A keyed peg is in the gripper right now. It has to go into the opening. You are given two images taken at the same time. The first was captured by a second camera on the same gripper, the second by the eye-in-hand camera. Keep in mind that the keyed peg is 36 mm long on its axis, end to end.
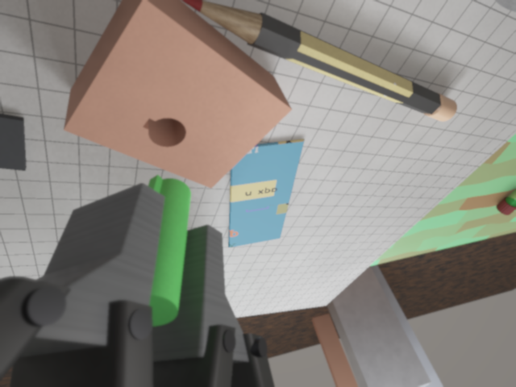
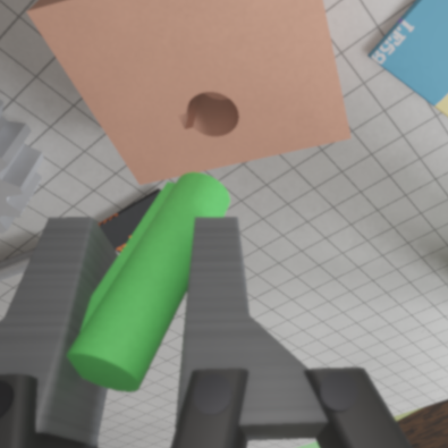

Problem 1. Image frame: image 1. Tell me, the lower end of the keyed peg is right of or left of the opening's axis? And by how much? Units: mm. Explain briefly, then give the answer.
Leading end at [171, 193], opening at [167, 133]
Gap along the axis ≈ 24.6 mm
Pushed straight in, it lands at [164, 136]
Its miss has a component of 3.5 px left
Scale that way ≈ 3.2 px/mm
Offset = 3.5 / 3.2 = 1.1 mm
Answer: 1.1 mm left
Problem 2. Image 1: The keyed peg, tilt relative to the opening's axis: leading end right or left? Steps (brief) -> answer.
Leading end at [171, 193]
30 mm back along its center line: [154, 283]
If it were straight, that would be at [184, 294]
The difference has a component of 27.3 px left
At about 4.87 px/mm, that's 27.3 / 4.87 = 5.6 mm
Its tail end leans asin(5.6 / 30) = 11° that way, so its leading end points right
Answer: Right
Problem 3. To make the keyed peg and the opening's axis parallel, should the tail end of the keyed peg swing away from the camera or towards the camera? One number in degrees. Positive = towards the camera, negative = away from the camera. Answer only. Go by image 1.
-11
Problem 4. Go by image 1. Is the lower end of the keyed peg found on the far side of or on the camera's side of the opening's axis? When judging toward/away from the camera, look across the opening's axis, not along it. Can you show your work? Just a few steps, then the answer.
Image 1: leading end at [171, 193], opening at [167, 133]
Image 2: leading end at [203, 193], opening at [212, 115]
Let g be the gap along the axis, d the offset away from image 1's camera, and s the offset to the right in image 1
s ≈ -1.1 mm
In image 1 it looks 16.6 mm out along the axis: 0.63 g + 0.78 d + 0.01 s = 16.6
In image 2 it looks 0.9 mm across the axis (right is positive): 0.93 d + 0.38 s = 0.9
Solving: g = 24.6 mm, d = 1.4 mm
Answer: Far side
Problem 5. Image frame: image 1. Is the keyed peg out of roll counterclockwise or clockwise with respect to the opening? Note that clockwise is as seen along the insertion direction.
Clockwise
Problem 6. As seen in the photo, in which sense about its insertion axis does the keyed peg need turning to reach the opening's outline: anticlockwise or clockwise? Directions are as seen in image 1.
anticlockwise
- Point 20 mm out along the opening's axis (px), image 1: [173, 177]
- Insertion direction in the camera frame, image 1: [-0.26, -0.75, 0.61]
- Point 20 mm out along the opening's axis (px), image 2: [202, 171]
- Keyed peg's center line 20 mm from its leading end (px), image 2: [156, 277]
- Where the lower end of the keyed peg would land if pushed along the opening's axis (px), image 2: [215, 121]
